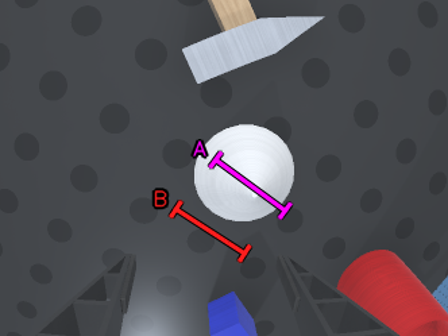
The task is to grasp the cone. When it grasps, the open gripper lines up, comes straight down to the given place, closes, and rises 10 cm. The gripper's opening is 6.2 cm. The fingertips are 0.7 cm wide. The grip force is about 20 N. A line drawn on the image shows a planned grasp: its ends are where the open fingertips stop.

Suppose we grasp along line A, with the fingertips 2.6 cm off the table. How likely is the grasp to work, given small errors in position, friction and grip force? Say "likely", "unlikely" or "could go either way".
unlikely
